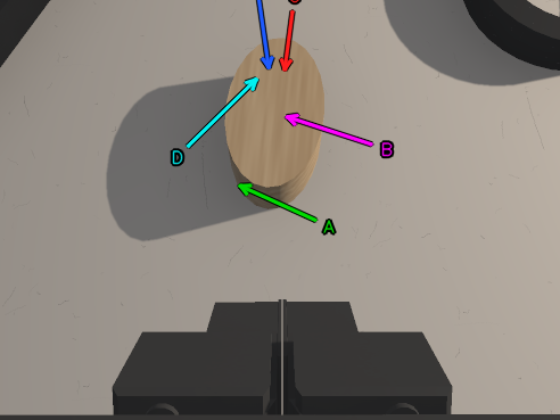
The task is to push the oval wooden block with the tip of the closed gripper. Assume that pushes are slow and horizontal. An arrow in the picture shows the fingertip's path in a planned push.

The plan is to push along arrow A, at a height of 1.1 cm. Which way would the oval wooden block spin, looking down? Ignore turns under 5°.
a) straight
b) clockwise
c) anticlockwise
b
